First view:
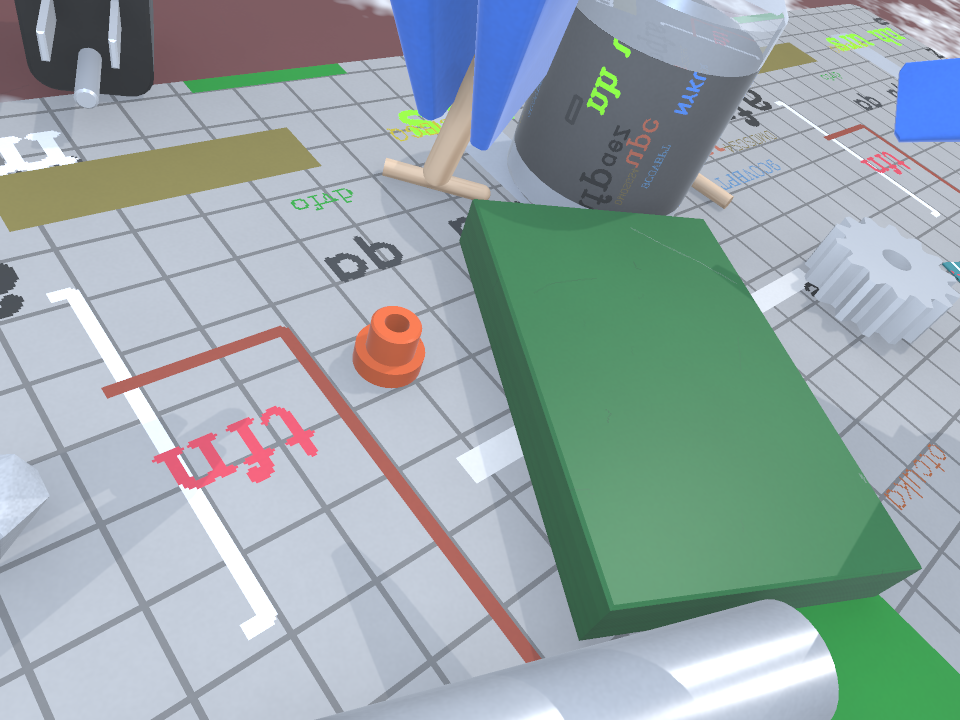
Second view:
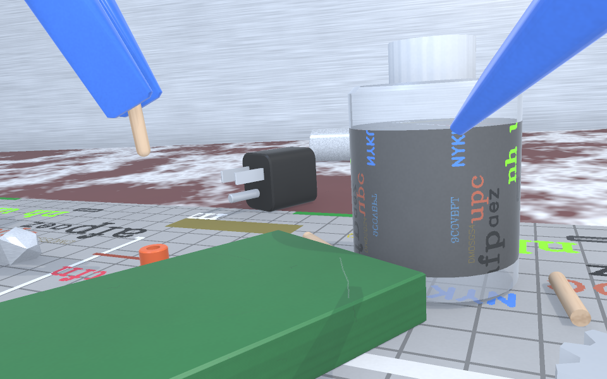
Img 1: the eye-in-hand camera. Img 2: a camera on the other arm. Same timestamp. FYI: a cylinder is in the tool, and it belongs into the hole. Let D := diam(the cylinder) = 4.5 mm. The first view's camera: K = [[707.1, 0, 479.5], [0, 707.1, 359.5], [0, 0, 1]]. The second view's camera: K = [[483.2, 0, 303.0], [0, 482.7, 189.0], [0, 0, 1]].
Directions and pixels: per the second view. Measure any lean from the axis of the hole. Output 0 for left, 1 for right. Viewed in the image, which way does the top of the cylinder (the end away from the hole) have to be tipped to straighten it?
1
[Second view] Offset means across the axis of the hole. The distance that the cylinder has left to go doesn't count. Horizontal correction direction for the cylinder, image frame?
left
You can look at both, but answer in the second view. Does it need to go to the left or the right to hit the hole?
left
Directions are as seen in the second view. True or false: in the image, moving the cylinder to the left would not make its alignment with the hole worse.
True
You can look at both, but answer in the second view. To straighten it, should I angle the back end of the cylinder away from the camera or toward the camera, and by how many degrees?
Away from the camera, 8 degrees
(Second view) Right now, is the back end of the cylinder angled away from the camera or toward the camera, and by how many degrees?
Toward the camera, 8 degrees
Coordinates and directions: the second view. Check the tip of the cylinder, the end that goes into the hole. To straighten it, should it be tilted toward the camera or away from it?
Toward the camera
